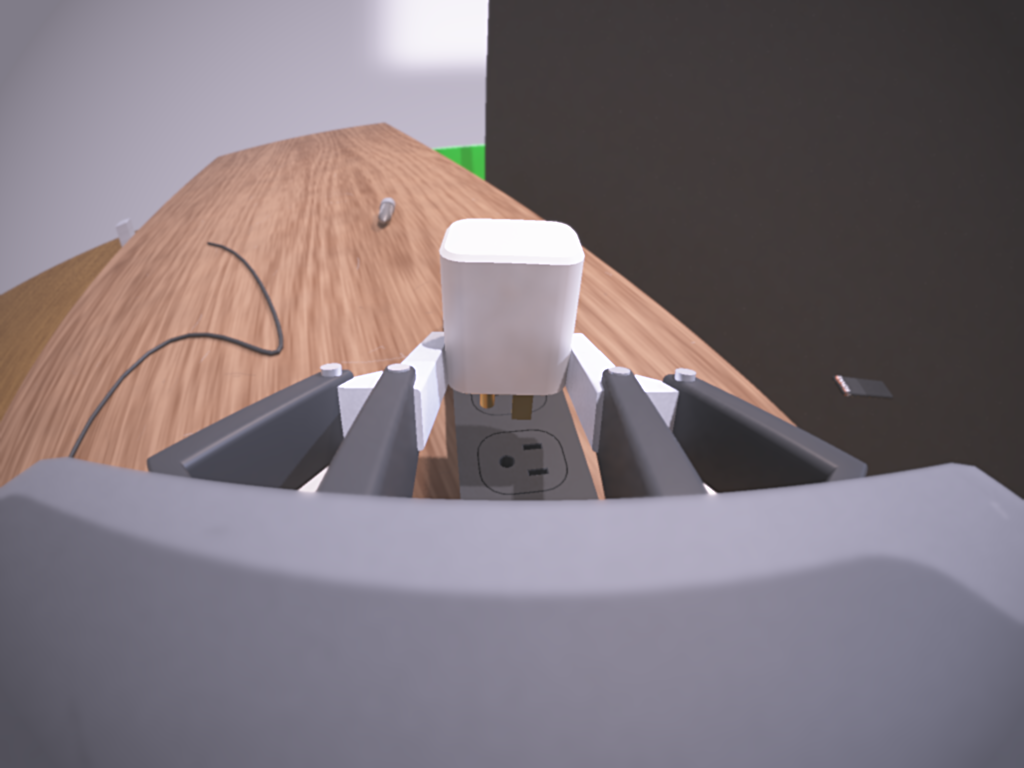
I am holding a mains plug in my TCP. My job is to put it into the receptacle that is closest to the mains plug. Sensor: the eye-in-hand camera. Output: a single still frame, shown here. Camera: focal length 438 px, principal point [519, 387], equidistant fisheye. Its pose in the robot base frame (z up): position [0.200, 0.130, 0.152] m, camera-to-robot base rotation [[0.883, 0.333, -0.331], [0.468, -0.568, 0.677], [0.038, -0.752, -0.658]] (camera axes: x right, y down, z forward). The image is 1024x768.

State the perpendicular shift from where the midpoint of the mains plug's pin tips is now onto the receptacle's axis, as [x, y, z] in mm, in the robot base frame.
[5.4, 4.4, 0.0]
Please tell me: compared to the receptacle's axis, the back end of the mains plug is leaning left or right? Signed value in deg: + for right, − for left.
1
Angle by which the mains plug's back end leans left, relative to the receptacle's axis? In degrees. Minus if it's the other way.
-1
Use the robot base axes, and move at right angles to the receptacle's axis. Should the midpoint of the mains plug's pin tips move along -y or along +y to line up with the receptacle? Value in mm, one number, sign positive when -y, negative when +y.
-4
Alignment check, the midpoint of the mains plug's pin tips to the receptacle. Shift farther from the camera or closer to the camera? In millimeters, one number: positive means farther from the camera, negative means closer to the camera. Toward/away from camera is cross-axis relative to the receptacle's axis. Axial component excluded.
2
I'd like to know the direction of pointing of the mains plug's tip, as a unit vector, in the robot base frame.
[-0.01, -0.01, -1.00]
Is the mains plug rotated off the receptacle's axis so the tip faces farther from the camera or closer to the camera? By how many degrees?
0 deg
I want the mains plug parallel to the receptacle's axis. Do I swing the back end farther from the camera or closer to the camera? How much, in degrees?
0 deg
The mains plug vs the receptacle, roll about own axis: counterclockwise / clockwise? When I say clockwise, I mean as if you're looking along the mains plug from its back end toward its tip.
Clockwise
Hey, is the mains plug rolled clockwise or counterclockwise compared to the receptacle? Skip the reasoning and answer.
Clockwise
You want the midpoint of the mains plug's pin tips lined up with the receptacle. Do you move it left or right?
Right
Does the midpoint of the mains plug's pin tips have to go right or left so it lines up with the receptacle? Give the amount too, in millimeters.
7 mm right
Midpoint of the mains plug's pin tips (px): [505, 405]
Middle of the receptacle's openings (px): [522, 460]
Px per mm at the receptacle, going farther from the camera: 2.0
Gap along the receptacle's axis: 30 mm
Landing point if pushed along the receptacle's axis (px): [504, 462]
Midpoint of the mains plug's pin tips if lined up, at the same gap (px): [525, 402]
